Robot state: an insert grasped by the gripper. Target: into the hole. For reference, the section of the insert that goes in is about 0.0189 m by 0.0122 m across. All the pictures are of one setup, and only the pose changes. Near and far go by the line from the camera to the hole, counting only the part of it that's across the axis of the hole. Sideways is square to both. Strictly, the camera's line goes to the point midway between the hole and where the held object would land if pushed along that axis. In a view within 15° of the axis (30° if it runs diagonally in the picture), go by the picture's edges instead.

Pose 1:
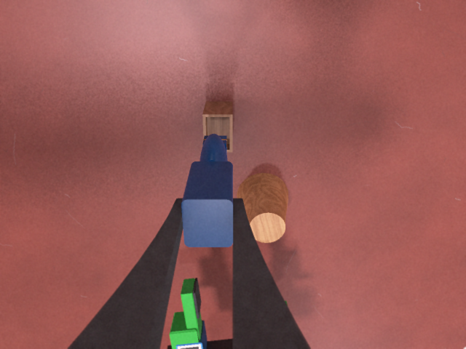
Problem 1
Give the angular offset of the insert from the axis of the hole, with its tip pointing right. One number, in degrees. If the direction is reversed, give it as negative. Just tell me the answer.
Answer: 0

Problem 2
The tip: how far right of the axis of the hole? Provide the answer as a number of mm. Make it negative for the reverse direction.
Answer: 0.0

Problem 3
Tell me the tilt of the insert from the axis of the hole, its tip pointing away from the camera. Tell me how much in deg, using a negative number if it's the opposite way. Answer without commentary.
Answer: 0
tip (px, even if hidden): [216, 150]
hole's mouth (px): [217, 133]
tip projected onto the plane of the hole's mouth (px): [217, 133]

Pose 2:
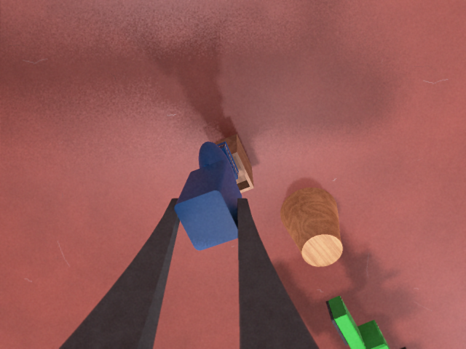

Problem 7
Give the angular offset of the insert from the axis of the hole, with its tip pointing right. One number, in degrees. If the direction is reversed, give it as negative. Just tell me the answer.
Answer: 3

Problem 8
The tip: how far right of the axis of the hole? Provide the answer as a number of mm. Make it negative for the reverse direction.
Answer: -5.3

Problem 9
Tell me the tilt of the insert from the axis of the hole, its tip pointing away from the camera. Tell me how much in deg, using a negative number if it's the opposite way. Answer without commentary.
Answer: 5
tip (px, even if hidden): [222, 159]
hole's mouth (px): [231, 176]
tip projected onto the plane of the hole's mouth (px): [222, 158]

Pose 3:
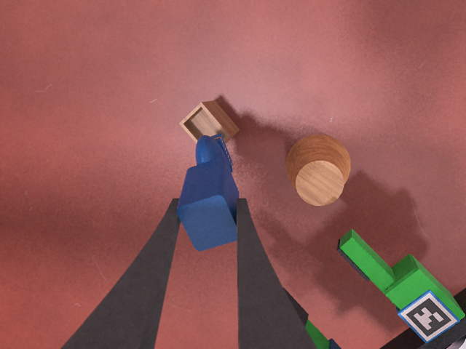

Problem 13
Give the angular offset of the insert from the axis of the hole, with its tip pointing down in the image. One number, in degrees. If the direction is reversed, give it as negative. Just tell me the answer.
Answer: -16

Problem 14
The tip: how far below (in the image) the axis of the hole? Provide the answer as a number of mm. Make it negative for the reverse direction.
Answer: 13.8

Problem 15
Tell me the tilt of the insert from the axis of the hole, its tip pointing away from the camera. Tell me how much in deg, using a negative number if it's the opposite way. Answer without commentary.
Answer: 4
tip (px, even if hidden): [216, 150]
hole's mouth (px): [204, 129]
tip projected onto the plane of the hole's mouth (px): [220, 148]

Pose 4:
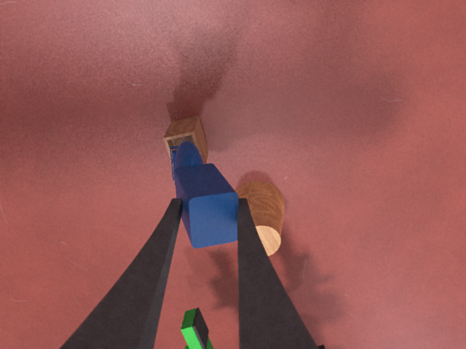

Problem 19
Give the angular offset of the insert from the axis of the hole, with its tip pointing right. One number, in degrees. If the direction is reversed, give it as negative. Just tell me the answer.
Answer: -15

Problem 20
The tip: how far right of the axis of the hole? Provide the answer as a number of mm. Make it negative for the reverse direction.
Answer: -0.4

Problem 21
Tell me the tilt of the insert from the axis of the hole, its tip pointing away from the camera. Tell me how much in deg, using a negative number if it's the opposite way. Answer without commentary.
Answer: 11
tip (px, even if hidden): [181, 161]
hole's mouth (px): [184, 154]
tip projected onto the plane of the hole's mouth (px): [184, 153]
